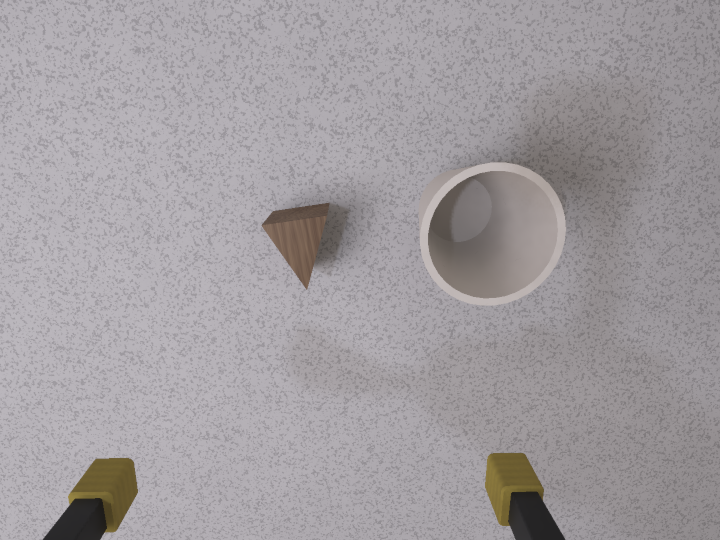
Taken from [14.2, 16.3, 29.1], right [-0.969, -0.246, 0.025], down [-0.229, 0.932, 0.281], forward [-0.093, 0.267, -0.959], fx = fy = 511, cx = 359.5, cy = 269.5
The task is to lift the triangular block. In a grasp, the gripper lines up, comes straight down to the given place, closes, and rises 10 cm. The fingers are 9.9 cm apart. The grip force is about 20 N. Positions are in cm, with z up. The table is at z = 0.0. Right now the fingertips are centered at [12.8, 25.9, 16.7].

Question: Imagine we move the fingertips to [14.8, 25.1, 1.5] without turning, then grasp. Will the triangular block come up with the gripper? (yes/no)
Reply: yes

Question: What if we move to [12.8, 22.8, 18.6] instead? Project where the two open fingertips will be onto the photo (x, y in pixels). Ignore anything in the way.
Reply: [123, 416] and [546, 411]

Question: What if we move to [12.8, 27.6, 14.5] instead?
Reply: [156, 473] and [452, 468]

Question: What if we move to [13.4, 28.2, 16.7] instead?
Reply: [104, 536] and [440, 531]
